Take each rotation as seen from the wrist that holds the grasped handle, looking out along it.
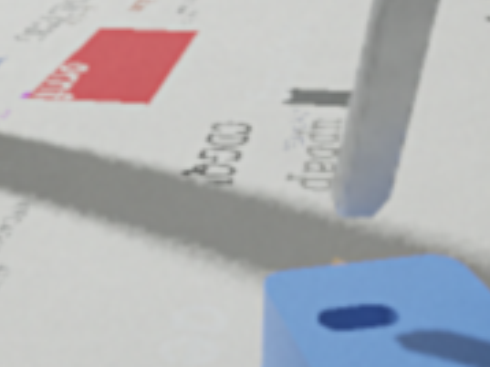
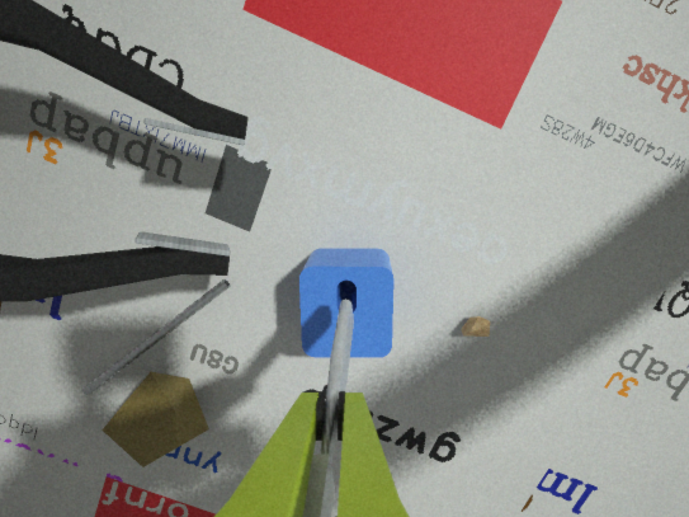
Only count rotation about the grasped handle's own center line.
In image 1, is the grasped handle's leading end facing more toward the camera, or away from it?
away
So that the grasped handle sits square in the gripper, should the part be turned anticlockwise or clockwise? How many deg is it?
clockwise, 6 deg
